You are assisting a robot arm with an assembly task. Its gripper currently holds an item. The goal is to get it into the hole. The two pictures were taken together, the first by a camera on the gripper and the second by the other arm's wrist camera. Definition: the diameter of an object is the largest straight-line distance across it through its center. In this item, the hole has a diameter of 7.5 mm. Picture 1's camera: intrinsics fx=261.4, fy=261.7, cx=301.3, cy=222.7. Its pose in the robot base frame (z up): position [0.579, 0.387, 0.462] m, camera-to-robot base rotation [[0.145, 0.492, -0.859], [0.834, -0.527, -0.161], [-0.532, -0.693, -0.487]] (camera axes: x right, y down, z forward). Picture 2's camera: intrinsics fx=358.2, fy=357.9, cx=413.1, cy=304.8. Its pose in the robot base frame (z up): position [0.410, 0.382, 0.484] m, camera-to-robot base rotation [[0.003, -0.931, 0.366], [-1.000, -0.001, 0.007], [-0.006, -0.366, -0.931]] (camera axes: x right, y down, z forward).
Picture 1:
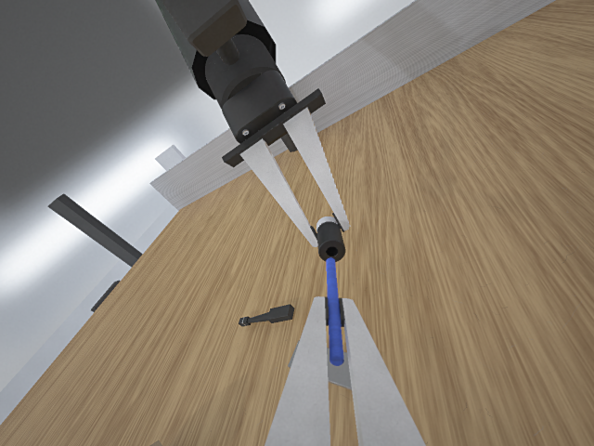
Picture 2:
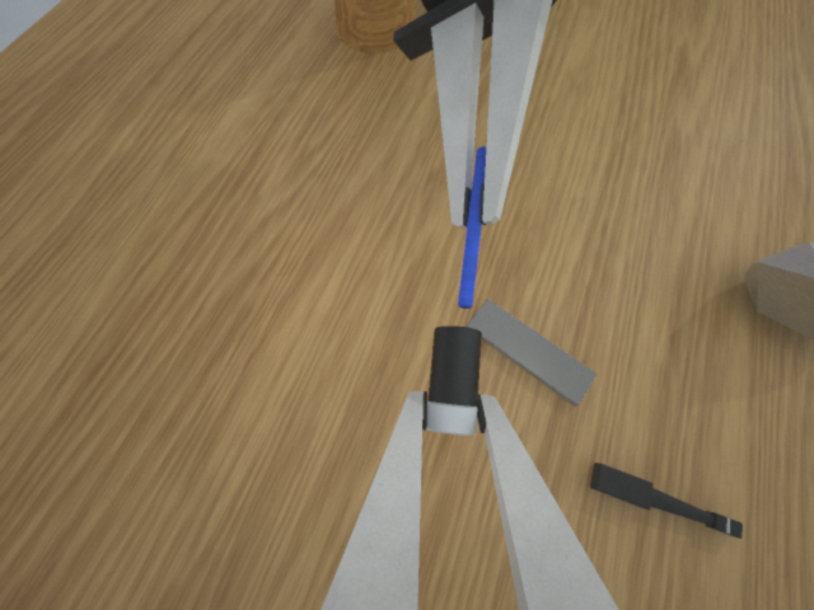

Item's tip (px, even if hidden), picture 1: [330, 261]
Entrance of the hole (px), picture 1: [332, 251]
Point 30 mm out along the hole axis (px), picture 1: [337, 282]
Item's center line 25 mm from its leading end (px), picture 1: [332, 288]
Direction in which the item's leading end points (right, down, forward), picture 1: [0.06, -0.44, 0.89]
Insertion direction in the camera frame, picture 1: [0.01, -0.45, 0.90]
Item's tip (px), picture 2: [464, 307]
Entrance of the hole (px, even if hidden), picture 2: [457, 330]
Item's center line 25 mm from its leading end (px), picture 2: [472, 244]
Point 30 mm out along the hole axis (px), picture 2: [463, 253]
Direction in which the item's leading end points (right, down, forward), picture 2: [-0.14, 0.97, -0.21]
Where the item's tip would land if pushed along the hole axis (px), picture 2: [463, 330]
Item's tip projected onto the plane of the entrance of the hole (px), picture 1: [329, 253]
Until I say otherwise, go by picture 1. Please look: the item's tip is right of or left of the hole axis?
Left
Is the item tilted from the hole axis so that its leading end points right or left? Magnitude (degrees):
2.8° right
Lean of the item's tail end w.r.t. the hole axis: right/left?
Left
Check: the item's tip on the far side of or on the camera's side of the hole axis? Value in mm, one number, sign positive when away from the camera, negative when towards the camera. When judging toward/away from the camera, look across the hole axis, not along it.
0.6
